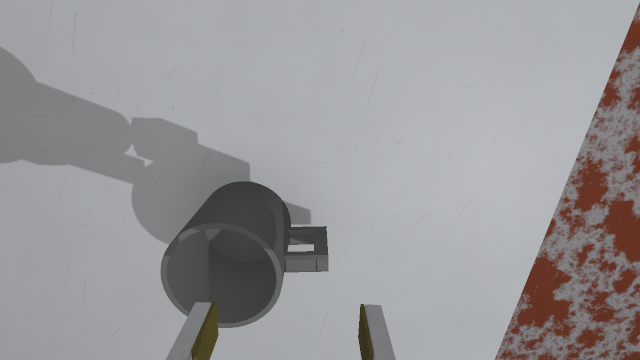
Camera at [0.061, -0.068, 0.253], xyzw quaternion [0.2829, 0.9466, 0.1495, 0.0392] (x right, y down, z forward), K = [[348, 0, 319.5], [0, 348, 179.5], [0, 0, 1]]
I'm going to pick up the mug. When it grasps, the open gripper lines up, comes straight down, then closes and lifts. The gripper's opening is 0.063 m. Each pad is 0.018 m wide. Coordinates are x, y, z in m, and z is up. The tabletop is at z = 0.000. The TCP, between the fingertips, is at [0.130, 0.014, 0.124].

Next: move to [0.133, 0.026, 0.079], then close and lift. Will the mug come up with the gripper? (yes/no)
no

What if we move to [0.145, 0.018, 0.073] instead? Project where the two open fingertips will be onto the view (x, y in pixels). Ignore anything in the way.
[225, 275] and [330, 276]

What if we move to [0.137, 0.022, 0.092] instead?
[232, 293] and [348, 294]
